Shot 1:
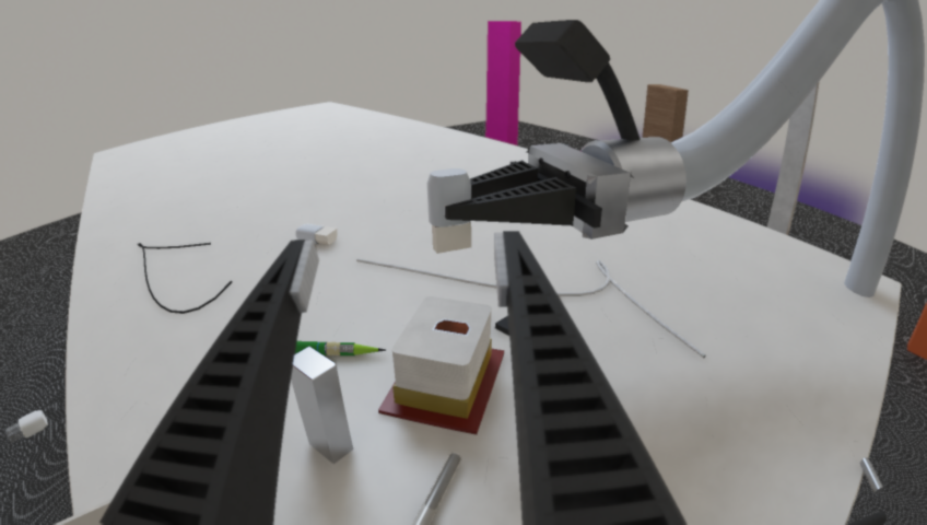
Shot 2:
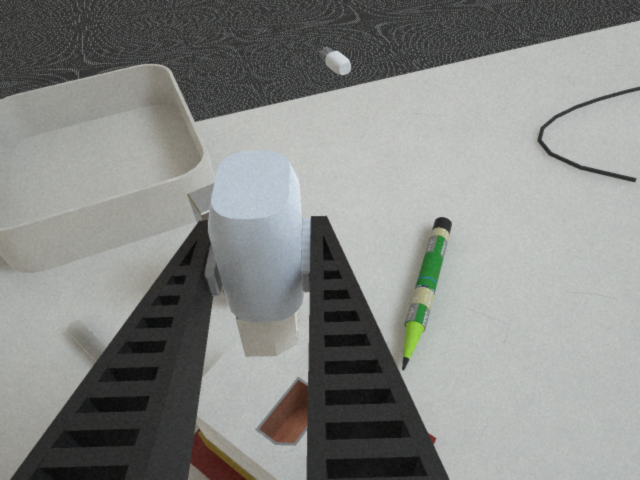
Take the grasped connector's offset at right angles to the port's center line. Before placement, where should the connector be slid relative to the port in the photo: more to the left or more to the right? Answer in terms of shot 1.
It should be slid more to the right.
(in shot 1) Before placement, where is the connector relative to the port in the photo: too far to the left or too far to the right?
It's too far to the left.
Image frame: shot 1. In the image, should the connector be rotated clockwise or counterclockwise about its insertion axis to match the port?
clockwise
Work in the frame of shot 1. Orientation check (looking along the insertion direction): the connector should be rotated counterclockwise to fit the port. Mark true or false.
False
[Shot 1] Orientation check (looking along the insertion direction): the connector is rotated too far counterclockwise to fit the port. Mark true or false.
True
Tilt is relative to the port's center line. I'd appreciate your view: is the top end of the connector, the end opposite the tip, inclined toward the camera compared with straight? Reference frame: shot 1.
No
